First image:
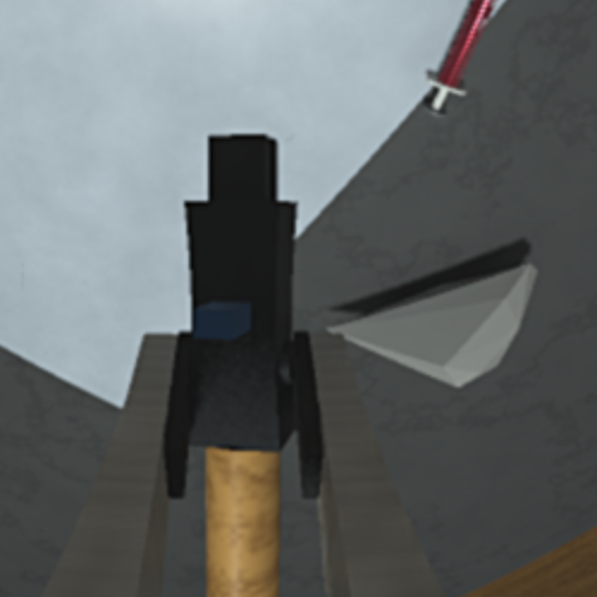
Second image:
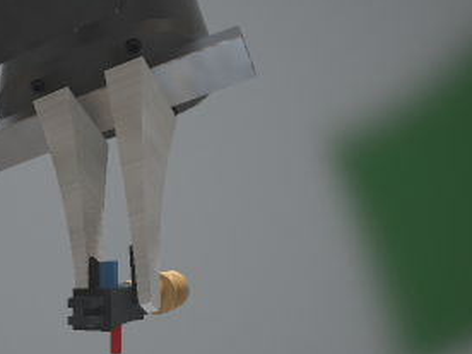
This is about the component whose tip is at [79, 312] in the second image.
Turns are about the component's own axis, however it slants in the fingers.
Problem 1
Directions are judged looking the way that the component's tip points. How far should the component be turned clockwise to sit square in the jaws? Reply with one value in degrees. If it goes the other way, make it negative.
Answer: 14

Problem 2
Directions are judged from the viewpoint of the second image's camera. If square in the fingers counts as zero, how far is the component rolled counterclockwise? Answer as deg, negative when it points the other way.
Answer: -14

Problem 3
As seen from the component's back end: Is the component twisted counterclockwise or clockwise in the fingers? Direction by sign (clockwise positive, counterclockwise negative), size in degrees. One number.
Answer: -14
